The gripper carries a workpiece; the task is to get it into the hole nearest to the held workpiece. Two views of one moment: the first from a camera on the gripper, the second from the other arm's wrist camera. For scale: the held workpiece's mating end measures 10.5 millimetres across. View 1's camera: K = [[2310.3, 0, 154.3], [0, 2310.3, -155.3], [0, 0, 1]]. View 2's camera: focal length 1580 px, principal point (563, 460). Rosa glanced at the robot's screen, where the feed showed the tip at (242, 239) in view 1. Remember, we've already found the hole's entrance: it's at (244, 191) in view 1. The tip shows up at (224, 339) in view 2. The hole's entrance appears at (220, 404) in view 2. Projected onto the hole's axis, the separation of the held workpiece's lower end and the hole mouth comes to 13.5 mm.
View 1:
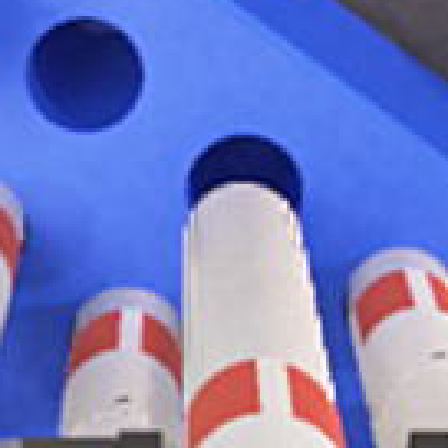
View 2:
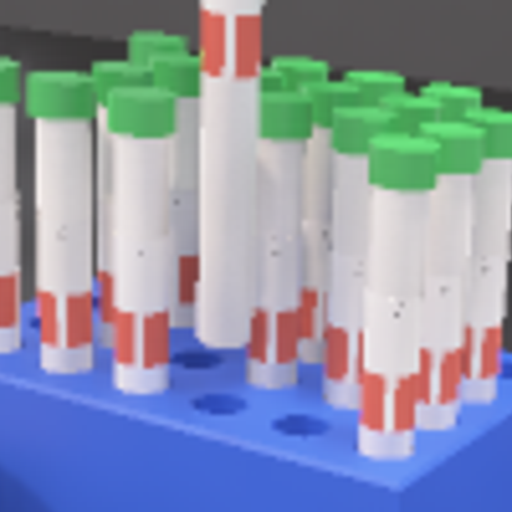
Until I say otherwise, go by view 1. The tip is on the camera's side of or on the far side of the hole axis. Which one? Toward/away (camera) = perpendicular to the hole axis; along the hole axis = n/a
Far side

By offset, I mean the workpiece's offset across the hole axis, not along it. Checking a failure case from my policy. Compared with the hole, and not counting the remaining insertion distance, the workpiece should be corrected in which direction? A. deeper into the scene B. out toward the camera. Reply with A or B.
B

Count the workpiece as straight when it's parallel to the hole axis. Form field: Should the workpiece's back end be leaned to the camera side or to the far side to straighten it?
The back end should be leaned 3° to the far side.

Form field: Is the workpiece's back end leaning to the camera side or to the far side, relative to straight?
The back end leans 3° to the camera side.
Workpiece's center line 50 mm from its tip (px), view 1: (259, 421)
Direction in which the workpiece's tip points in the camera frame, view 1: [0.01, -0.08, 1.00]
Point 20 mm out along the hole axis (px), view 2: (222, 309)
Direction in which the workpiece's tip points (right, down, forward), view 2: [-0.11, 0.90, 0.42]
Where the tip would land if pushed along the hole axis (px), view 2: (223, 402)
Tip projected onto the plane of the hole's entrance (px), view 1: (238, 197)
